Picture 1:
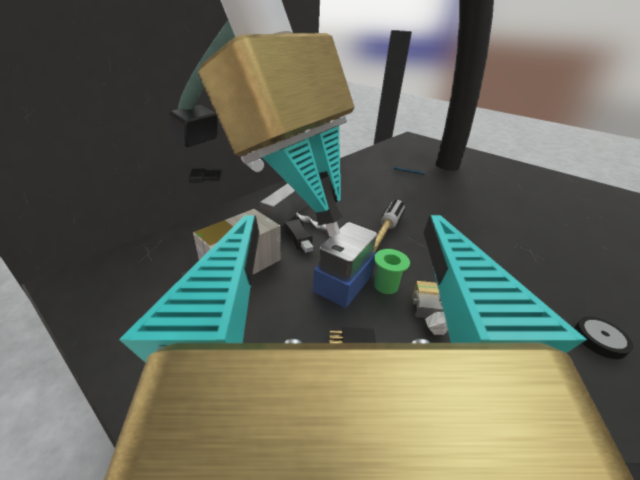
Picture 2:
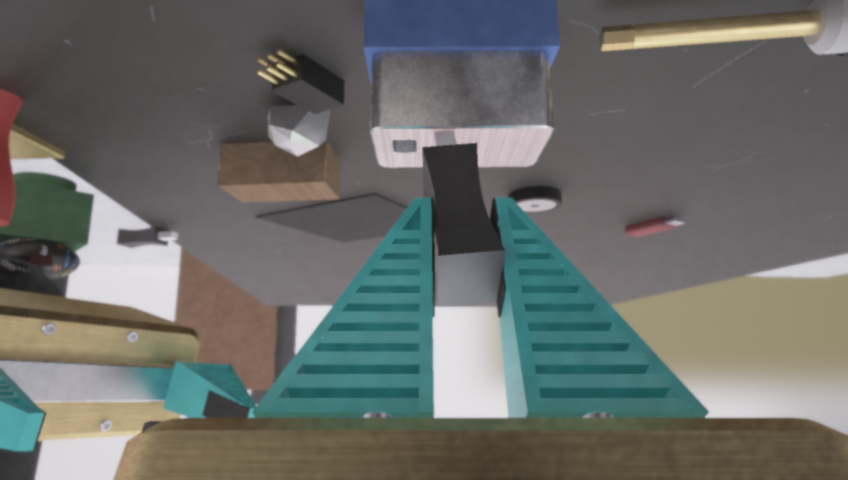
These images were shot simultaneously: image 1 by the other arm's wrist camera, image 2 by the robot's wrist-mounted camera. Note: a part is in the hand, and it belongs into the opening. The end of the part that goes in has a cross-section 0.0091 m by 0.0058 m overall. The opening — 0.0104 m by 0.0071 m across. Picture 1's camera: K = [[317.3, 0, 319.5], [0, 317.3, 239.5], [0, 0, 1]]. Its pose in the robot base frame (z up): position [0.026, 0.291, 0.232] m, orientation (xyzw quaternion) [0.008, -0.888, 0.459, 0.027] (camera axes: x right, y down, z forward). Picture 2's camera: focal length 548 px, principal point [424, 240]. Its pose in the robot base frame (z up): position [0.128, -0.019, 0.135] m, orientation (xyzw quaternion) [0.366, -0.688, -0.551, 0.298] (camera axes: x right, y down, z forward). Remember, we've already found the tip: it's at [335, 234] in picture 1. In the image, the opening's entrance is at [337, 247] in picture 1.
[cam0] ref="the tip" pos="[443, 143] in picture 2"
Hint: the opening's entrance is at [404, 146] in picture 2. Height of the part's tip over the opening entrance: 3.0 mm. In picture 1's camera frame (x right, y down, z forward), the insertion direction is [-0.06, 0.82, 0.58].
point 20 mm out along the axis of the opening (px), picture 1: [339, 228]
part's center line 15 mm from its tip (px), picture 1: [329, 219]
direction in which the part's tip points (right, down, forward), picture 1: [0.33, 0.92, 0.22]
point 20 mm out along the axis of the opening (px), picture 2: [404, 209]
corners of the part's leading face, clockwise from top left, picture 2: [434, 131], [453, 130], [453, 154], [434, 156]
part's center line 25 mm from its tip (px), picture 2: [455, 202]
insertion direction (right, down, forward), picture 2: [-0.01, -0.98, 0.22]
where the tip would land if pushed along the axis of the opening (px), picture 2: [443, 133]
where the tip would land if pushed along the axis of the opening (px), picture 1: [334, 237]

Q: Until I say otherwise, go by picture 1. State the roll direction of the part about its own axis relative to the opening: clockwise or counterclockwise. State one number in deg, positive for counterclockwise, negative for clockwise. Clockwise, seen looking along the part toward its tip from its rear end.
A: 0

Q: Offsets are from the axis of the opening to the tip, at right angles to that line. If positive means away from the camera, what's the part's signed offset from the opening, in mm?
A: +14.9 mm

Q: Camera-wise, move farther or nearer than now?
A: Nearer

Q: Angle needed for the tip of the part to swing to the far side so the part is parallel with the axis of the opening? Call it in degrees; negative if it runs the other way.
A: 20

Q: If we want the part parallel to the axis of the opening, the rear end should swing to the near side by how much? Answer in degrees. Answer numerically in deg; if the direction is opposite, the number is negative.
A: 20

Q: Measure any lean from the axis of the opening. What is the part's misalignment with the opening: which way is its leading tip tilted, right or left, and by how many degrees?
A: Right, 24 degrees

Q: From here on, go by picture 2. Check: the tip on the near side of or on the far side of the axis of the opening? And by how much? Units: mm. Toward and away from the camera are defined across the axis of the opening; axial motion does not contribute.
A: 9.8 mm to the near side
